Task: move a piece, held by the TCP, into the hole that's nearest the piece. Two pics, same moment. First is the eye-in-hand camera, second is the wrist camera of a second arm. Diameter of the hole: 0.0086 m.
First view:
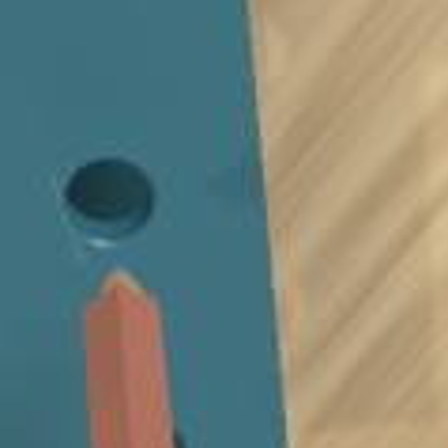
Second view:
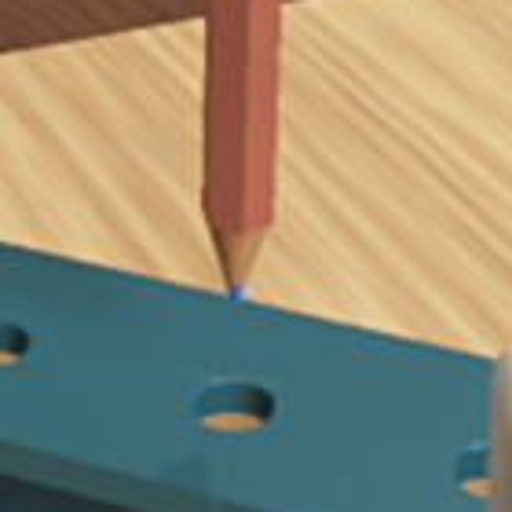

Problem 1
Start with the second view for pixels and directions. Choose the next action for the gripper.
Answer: It's lined up and straight, so guide it straight in.
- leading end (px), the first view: (118, 268)
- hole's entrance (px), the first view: (109, 202)
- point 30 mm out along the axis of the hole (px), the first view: (131, 367)
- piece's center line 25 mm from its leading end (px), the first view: (131, 416)
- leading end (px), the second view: (235, 299)
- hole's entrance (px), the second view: (232, 403)
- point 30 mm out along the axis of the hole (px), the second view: (237, 152)
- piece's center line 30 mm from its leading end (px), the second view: (242, 29)
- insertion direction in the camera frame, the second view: [-0.03, 0.87, 0.50]
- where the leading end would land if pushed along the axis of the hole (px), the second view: (233, 404)
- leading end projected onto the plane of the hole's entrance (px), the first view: (109, 201)
